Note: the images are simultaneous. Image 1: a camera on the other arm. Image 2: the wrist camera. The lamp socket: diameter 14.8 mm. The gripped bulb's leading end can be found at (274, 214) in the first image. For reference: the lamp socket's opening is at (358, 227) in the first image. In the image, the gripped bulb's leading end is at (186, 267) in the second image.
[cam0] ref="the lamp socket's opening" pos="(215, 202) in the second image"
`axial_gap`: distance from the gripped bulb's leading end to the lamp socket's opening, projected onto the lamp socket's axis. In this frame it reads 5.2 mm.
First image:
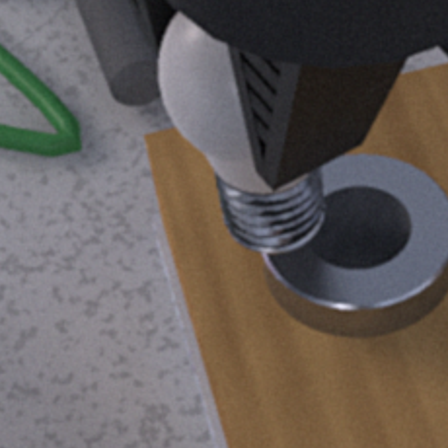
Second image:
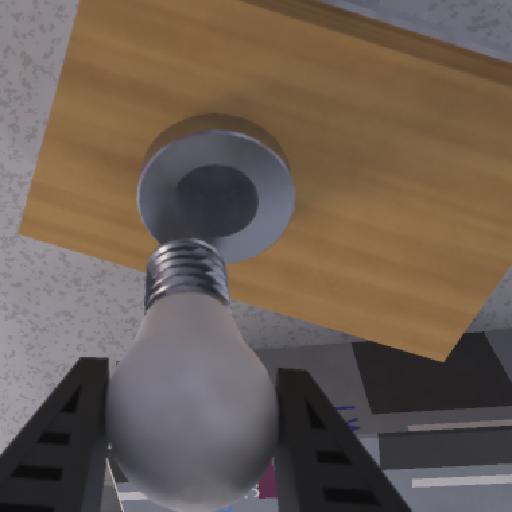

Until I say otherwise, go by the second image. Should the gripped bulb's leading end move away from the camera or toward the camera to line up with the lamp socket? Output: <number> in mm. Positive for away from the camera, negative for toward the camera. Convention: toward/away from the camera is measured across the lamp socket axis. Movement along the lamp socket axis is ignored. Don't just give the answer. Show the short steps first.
The second image: leading end at (186, 267), lamp socket at (215, 202)
The first image: leading end at (274, 214), lamp socket at (358, 227)
Let g be the gap along the axis, d the offset away from the second image's camera, and s the offset to the right in the second image
s ≈ -5.0 mm
In the second image it looks 11.0 mm out along the axis: 0.54 g + 0.84 d + 0.04 s = 11.0
In the first image it looks 2.4 mm out along the axis: 0.63 g - 0.42 d - 0.66 s = 2.4
Solving: g = 5.2 mm, d = 10.0 mm
Answer: -10.0
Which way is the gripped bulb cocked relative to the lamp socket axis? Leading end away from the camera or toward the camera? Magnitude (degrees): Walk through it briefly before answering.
If it were straight, the gripped bulb would be seen about 38° from end-on
It's seen about 40° from end-on
Its back end leans 40 - 38 = 2° away from the camera, so its leading end points toward the camera
Answer: toward, 2°
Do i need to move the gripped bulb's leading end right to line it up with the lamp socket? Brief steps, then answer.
Leading end at (186, 267), lamp socket at (215, 202)
Gap along the axis ≈ 5.2 mm
Pushed straight in, it lands at (186, 248)
Its miss has a component of 28.8 px left
Scale that way ≈ 5.71 px/mm
Offset = 28.8 / 5.71 = 5.0 mm
Answer: yes
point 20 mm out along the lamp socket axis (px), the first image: (352, 128)
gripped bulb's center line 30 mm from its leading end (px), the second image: (191, 420)
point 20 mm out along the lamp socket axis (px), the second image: (218, 277)
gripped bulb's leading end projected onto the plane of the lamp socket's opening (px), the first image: (277, 238)
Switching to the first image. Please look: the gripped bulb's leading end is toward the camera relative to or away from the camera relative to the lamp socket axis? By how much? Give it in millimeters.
toward, 0.7 mm
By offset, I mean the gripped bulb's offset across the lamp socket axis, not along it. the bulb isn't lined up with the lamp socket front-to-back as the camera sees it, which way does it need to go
back, away from the camera
